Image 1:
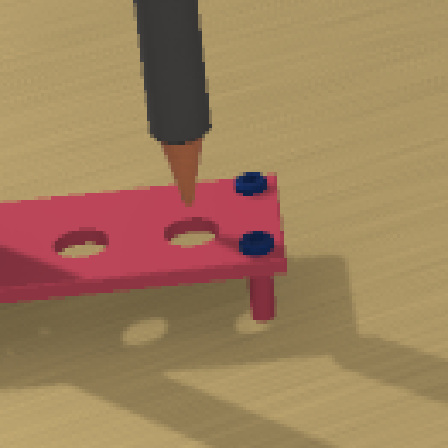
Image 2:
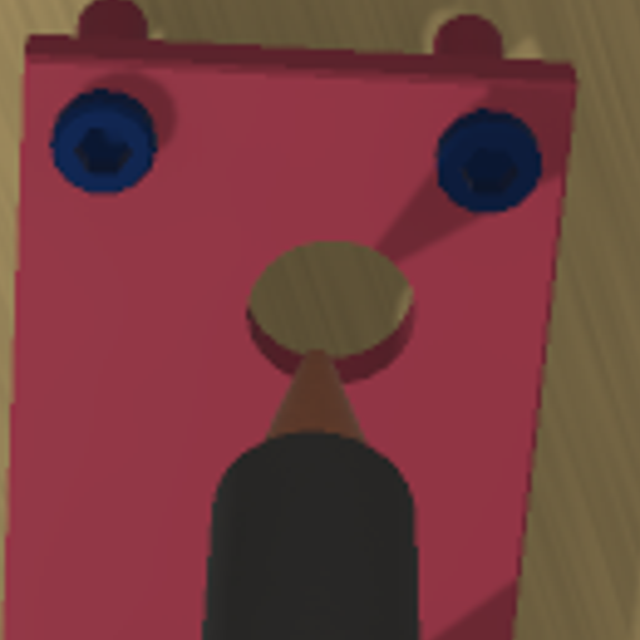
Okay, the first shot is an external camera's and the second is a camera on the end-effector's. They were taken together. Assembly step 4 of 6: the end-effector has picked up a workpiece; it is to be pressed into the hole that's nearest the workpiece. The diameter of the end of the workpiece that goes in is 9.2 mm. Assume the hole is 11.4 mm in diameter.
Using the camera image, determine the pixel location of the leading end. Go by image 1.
(188, 204)
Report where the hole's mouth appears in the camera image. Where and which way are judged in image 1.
(191, 231)
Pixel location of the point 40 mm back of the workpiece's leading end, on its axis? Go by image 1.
(167, 18)
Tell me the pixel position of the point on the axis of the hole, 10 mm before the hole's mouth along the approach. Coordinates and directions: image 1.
(187, 187)
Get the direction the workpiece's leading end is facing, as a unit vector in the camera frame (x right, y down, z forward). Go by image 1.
[0.07, 0.93, 0.35]
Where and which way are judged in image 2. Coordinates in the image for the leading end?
(317, 360)
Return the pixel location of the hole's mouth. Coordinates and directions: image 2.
(331, 313)
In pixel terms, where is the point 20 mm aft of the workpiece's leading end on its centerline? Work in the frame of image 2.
(312, 555)
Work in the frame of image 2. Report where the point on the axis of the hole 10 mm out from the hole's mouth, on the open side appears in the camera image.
(337, 400)
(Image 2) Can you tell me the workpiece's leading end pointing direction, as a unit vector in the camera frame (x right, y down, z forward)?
[0.05, -0.36, 0.93]
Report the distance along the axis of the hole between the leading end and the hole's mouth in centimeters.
0.56 cm
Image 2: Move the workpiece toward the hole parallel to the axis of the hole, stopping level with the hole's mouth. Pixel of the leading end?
(314, 312)
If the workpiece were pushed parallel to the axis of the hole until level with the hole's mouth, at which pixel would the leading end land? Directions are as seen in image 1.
(191, 228)
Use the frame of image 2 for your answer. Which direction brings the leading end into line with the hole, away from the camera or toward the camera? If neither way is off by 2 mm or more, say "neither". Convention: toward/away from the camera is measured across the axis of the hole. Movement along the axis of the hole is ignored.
neither
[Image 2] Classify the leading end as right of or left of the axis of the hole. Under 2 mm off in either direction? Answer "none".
none
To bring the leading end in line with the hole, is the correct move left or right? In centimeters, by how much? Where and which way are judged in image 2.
right, 0.12 cm
